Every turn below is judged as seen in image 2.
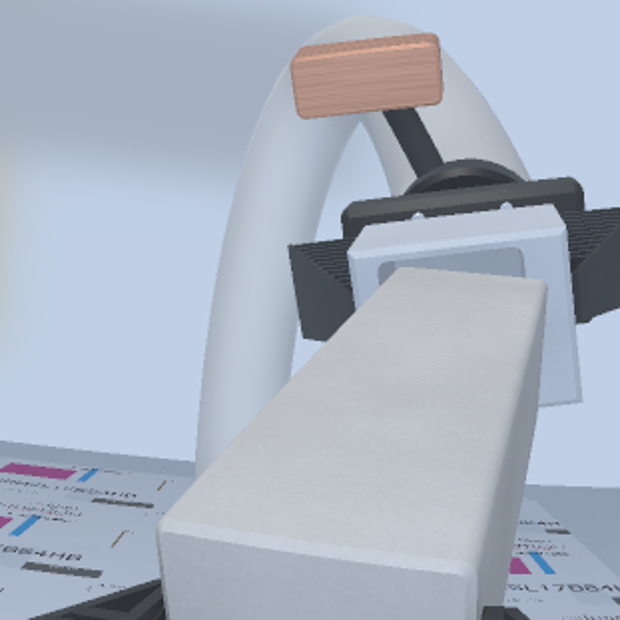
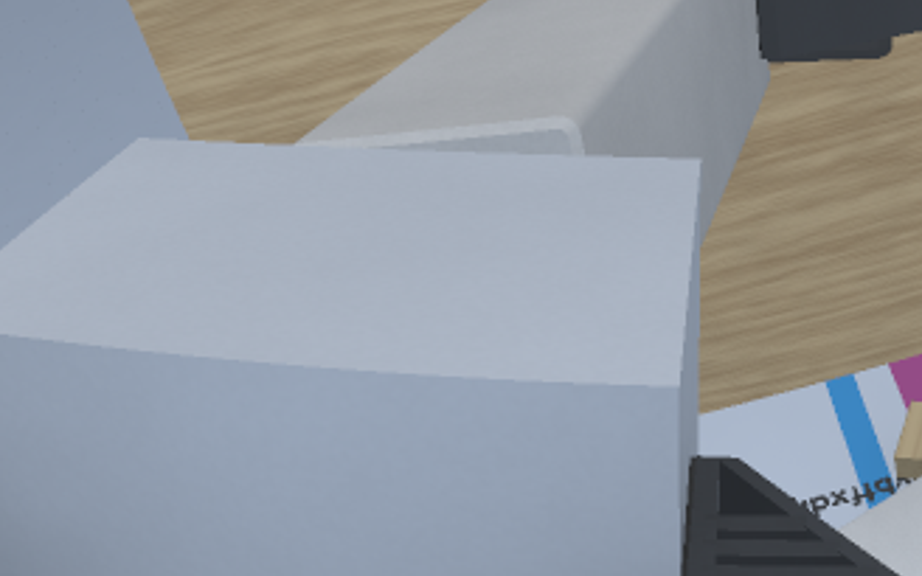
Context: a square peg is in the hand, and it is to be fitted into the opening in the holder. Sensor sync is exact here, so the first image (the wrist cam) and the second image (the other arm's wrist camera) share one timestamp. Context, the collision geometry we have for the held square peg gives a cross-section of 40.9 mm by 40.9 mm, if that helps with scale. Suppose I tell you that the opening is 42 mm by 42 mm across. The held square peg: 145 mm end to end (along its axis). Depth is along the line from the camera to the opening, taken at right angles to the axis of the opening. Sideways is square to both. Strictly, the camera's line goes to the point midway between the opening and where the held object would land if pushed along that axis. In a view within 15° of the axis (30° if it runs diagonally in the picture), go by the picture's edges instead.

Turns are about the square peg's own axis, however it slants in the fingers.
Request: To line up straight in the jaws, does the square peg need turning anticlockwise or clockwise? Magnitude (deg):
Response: Clockwise, 4 degrees
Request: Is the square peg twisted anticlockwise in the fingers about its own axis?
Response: Yes
